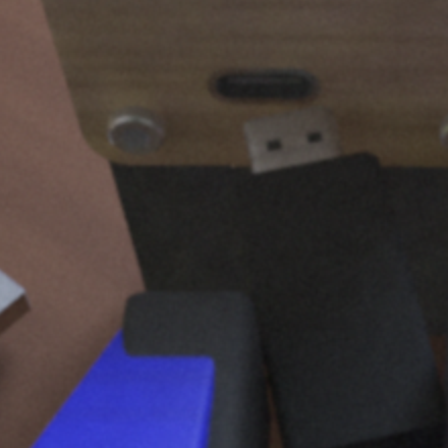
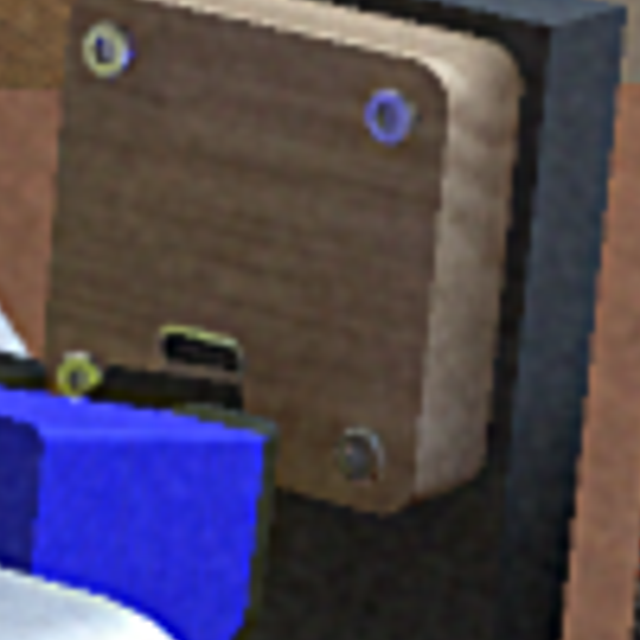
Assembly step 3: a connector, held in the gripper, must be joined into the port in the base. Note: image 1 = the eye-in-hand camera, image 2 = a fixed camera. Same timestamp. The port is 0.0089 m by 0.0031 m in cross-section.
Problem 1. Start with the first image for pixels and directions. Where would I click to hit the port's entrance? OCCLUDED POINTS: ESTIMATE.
x=263, y=86
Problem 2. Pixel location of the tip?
x=287, y=118
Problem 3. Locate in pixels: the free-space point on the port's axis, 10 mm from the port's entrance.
x=256, y=170
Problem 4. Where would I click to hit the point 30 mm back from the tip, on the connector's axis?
x=362, y=425
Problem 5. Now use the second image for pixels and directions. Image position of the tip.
x=202, y=377
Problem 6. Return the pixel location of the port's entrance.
x=200, y=354
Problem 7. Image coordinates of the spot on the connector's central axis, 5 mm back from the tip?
x=183, y=398
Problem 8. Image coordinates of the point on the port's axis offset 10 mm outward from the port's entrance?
x=140, y=374
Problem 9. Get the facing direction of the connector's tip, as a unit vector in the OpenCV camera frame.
[0.29, -0.40, 0.87]
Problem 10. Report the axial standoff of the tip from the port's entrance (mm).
2.8 mm
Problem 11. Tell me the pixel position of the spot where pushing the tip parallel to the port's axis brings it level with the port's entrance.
x=219, y=371
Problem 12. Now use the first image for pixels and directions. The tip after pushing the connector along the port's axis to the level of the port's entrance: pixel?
x=289, y=95
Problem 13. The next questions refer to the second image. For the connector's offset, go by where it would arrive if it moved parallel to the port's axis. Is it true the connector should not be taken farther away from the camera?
No
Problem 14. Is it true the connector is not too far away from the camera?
Yes
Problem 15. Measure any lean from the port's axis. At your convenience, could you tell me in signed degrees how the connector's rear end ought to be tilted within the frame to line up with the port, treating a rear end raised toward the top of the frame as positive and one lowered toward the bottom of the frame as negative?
+16°
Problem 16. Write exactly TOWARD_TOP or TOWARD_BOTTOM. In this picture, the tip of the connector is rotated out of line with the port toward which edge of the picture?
TOWARD_TOP
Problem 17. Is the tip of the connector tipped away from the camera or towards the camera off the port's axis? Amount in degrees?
Away, 8 degrees
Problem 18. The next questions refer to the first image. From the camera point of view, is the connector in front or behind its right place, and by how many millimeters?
Behind, 0.8 mm
